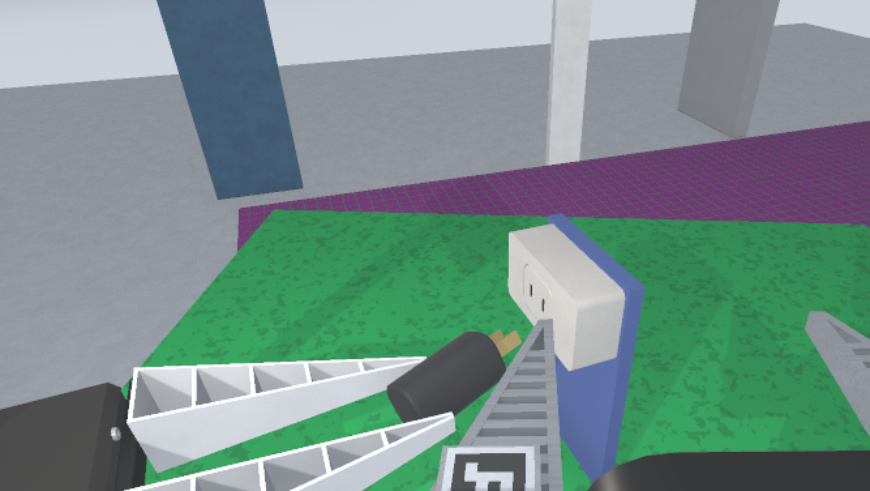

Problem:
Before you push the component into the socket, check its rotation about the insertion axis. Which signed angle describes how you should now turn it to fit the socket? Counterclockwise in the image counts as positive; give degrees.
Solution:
-28°

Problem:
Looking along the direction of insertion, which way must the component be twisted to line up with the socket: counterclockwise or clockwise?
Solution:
clockwise

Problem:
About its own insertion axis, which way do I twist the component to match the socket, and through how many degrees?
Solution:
Clockwise, through 28 degrees.

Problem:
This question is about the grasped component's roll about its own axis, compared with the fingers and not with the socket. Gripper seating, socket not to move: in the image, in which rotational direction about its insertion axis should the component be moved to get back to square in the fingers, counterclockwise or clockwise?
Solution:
Clockwise

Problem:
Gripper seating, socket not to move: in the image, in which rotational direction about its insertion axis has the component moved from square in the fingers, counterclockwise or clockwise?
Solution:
Counterclockwise

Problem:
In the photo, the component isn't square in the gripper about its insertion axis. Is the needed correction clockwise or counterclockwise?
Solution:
Clockwise

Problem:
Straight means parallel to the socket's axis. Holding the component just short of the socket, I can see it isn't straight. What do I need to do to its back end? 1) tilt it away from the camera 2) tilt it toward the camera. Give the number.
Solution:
1

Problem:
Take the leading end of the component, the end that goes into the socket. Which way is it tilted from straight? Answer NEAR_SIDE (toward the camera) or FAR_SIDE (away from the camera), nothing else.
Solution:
FAR_SIDE

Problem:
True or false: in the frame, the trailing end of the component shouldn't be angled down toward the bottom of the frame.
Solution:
True

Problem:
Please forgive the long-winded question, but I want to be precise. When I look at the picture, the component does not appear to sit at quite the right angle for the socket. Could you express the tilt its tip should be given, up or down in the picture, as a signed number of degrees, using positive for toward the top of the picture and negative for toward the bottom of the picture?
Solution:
-19°

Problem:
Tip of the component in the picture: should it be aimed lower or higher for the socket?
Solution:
lower

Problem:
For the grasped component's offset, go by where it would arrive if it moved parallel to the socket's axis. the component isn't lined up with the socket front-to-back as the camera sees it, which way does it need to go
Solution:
forward, toward the camera

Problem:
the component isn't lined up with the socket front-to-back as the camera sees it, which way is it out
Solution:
back, away from the camera

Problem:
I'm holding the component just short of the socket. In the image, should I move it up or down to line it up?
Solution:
up

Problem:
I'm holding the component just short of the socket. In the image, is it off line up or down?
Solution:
down

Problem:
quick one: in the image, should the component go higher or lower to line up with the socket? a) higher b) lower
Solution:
a
